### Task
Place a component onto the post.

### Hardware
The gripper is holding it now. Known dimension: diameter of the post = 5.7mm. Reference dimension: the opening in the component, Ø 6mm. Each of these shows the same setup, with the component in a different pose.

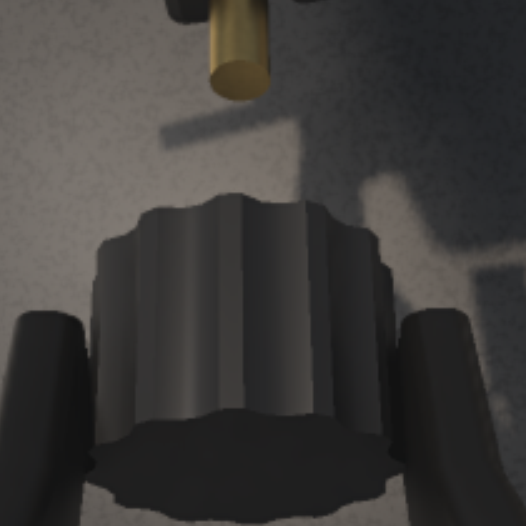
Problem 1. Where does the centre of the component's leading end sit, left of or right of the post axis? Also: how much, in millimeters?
0.0 mm

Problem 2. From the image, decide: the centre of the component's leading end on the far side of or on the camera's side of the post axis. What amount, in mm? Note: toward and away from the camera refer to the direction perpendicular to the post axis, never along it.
0.0 mm
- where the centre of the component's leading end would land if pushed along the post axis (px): (240, 81)
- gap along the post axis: 21.4 mm

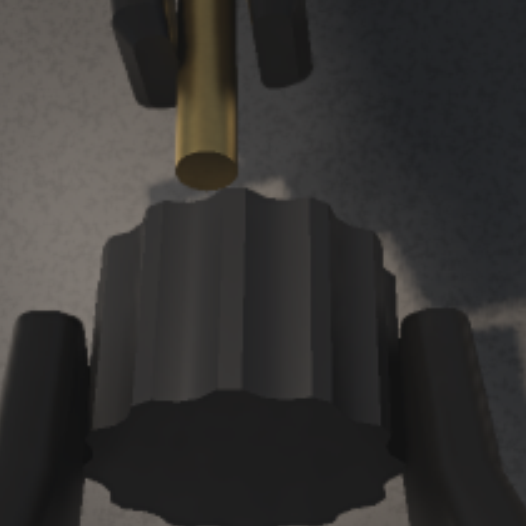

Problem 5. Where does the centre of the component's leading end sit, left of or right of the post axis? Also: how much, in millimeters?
3.5 mm right

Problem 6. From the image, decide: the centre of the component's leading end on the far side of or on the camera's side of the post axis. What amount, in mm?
0.9 mm to the far side
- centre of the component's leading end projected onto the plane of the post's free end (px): (244, 177)
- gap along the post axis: 11.4 mm

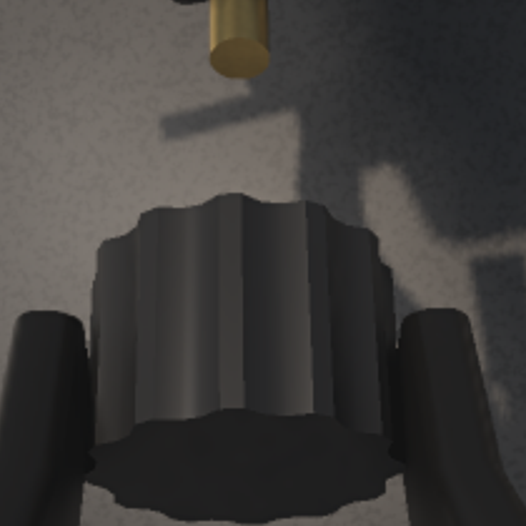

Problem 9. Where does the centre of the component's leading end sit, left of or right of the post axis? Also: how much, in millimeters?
0.0 mm

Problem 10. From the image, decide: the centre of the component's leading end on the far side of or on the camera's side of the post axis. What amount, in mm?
0.0 mm
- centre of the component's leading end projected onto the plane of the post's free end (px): (239, 59)
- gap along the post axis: 24.1 mm

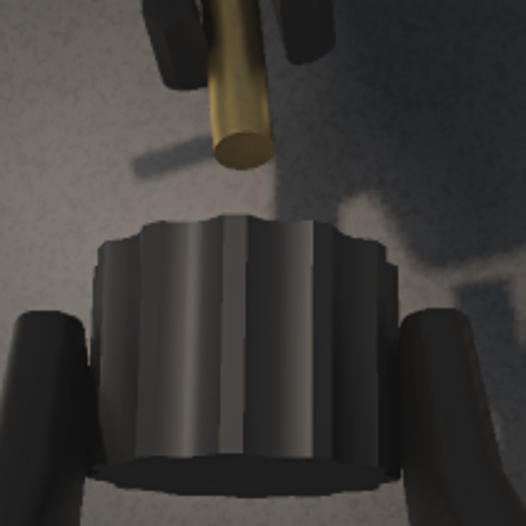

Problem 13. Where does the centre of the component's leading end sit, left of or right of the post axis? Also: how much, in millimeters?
0.9 mm left

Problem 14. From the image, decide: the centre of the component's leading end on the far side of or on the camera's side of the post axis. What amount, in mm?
2.9 mm to the camera's side
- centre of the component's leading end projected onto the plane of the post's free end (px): (233, 132)
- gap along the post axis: 14.3 mm
